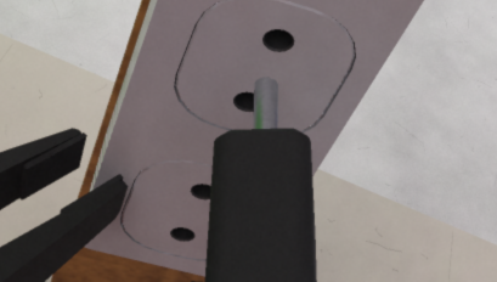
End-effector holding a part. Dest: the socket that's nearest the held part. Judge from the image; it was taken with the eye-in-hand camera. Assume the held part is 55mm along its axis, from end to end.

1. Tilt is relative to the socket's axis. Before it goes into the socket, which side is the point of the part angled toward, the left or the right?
It's angled toward the left.

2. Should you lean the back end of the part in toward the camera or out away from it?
toward

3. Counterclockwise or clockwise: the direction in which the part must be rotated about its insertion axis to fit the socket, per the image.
clockwise

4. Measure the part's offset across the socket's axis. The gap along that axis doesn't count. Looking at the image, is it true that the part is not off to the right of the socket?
No

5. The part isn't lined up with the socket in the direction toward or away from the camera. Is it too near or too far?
Too far

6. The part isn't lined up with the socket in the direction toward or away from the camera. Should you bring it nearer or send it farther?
Nearer
